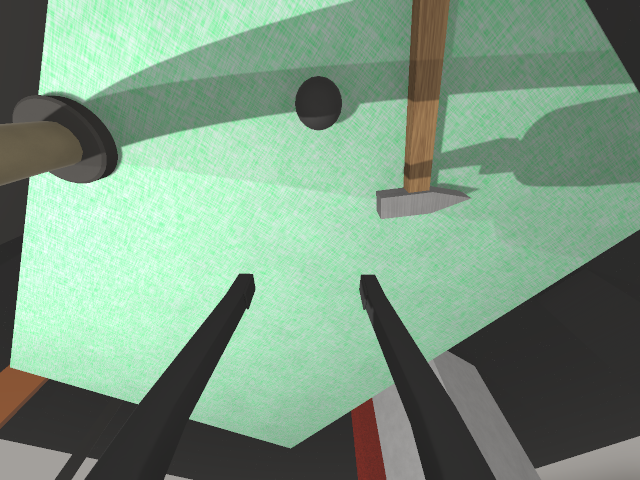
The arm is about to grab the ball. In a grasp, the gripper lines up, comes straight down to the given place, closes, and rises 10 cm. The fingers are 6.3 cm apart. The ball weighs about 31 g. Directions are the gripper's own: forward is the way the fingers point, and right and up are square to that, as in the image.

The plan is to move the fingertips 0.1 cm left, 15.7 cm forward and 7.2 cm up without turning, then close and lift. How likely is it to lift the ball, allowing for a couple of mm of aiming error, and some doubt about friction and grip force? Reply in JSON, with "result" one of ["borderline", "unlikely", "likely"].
{"result": "unlikely"}
